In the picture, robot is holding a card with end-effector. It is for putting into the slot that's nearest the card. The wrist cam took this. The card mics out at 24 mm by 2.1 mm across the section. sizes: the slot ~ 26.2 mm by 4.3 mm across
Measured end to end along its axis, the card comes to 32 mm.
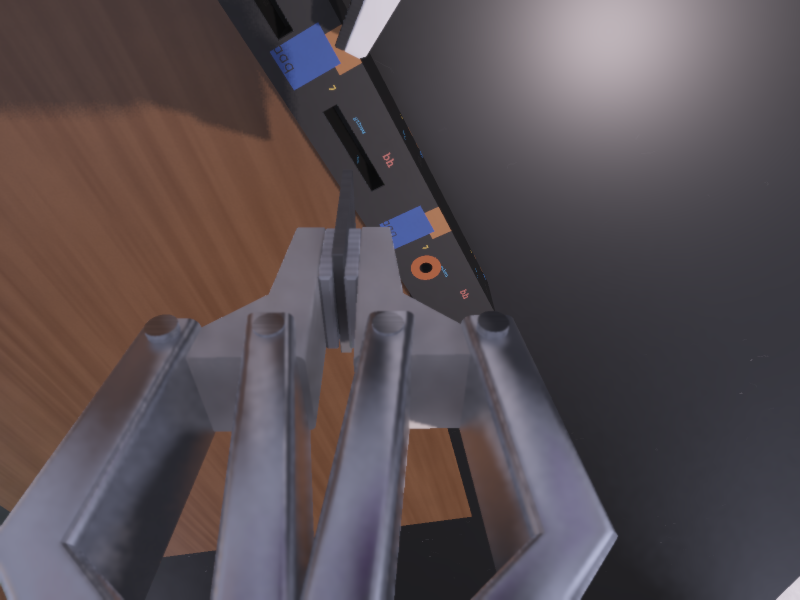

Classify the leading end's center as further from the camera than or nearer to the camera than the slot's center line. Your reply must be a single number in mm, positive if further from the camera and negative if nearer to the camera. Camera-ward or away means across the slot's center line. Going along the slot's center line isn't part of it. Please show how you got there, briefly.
Leading end at [350, 217], slot at [355, 150]
Gap along the axis ≈ 32.6 mm
Pushed straight in, it lands at [356, 156]
Its miss has a component of 5.6 px further from the camera
Scale that way ≈ 3.38 px/mm
Offset = 5.6 / 3.38 = 1.7 mm
Answer: 1.7
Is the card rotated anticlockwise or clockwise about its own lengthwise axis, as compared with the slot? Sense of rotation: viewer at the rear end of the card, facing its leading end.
clockwise
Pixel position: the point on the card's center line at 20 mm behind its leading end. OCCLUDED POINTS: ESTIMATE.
[346, 268]
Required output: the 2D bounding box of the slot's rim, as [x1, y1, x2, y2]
[322, 104, 384, 191]
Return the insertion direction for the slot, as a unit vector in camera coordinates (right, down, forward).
[-0.02, -0.65, 0.76]
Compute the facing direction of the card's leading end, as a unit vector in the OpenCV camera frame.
[-0.02, -0.65, 0.76]
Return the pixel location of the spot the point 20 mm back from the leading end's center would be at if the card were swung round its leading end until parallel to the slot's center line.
[346, 268]
